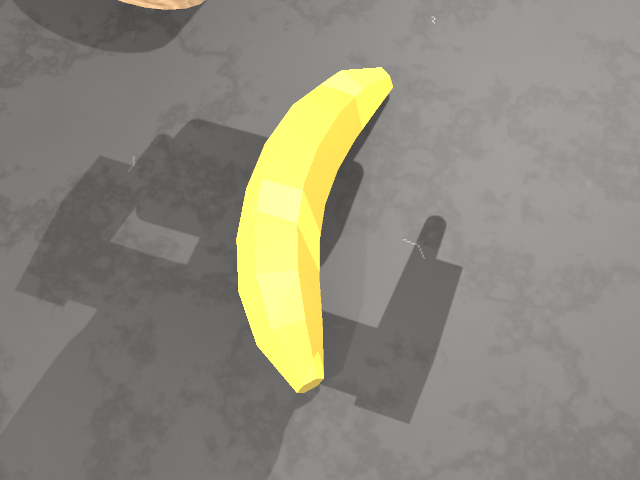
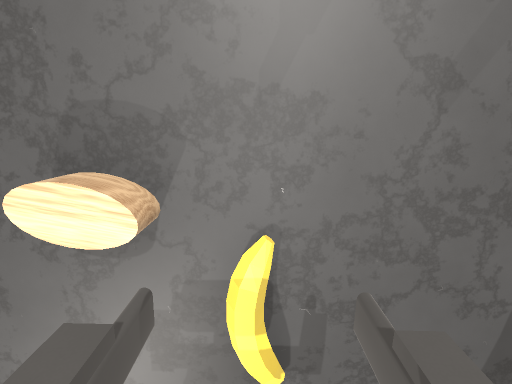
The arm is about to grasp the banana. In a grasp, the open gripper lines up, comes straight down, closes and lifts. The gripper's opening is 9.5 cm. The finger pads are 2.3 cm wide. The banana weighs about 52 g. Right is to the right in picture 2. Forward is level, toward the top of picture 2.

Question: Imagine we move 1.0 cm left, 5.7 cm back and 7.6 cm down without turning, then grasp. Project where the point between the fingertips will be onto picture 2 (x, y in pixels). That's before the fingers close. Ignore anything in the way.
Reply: (243, 313)

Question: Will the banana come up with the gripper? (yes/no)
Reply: yes

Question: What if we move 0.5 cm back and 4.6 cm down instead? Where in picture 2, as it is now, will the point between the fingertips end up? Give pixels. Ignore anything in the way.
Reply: (255, 271)

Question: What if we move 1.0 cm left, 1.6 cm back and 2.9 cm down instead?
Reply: (237, 302)

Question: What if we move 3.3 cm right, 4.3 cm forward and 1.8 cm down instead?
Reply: (320, 212)
